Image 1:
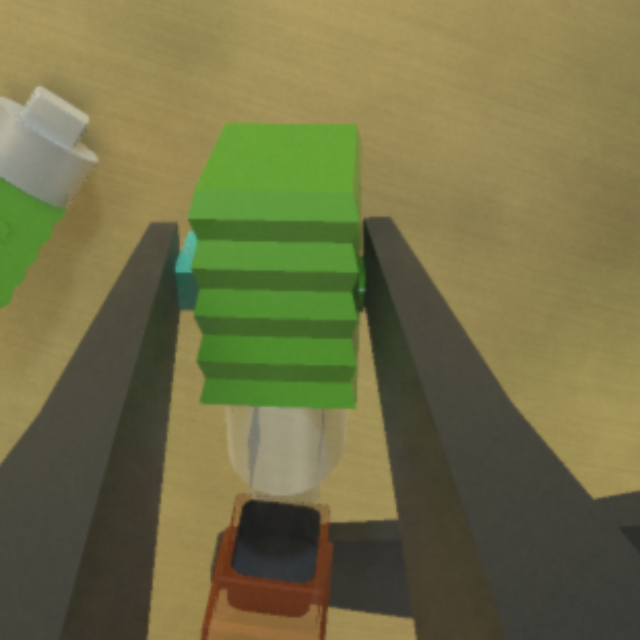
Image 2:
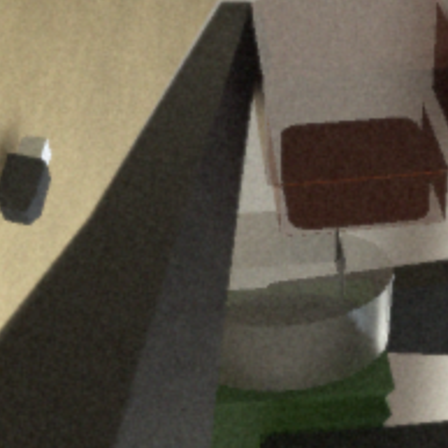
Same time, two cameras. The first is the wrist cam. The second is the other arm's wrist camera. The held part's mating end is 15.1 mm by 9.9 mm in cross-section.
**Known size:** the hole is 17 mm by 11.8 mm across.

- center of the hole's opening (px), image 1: [277, 539]
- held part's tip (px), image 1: [288, 472]
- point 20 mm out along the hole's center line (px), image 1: [292, 429]
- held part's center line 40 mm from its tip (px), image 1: [283, 225]
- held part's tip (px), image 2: [281, 237]
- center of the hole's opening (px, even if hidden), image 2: [354, 195]
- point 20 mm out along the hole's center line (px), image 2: [352, 313]
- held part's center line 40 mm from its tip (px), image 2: [284, 417]
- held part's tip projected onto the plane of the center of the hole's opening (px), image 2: [280, 202]
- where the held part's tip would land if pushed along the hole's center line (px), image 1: [284, 500]
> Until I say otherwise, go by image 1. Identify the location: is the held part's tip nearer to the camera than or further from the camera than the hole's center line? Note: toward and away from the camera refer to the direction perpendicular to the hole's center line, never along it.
further
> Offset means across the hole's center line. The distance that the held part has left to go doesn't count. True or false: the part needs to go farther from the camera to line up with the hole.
False
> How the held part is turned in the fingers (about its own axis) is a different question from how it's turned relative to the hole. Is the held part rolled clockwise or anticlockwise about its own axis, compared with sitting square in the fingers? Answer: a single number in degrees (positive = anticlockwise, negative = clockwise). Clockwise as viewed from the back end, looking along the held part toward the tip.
-6
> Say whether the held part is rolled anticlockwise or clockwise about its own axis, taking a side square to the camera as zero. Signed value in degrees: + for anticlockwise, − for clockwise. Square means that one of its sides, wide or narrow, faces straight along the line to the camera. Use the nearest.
-5
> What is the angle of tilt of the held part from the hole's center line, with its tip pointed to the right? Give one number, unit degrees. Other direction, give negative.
7
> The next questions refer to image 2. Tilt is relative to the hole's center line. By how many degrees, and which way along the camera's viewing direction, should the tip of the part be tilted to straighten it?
7° away from the camera
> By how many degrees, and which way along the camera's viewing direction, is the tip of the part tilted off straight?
7° toward the camera
